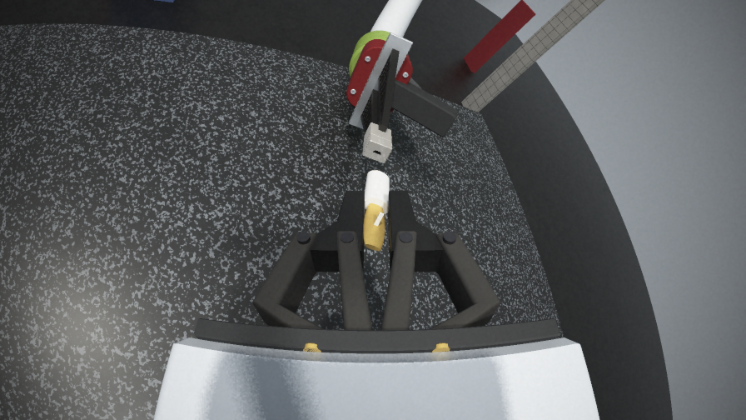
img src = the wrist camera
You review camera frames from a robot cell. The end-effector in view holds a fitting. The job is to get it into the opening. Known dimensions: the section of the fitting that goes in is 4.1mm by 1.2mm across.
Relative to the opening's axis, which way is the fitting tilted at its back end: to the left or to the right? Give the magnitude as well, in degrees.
Left, 1.7°
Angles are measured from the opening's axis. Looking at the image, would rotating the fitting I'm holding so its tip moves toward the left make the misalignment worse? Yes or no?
No
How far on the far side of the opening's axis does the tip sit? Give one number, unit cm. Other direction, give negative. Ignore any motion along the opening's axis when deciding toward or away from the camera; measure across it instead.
-0.2
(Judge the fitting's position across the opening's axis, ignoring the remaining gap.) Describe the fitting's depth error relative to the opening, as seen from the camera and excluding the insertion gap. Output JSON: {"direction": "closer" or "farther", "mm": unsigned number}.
{"direction": "closer", "mm": 2}
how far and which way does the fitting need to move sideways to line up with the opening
1 mm left
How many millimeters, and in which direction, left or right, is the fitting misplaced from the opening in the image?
1 mm, right
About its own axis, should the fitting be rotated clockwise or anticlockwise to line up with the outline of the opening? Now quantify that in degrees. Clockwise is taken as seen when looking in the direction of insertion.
Hard to tell from this view: somewhere between 19.0° clockwise and 19.0° anticlockwise. A closer look or another angle would help.
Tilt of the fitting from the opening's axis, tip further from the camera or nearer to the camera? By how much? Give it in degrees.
Further, 9.1°
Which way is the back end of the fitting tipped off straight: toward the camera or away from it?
The back end is tipped toward the camera.
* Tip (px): [378, 171]
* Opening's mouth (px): [377, 152]
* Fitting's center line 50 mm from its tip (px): [374, 228]
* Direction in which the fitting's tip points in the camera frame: [0.04, -0.52, 0.85]
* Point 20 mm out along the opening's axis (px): [376, 172]
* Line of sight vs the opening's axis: 30.7°
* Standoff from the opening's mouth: 2.3 cm
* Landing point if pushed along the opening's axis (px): [379, 149]
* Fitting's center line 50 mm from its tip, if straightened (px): [377, 244]
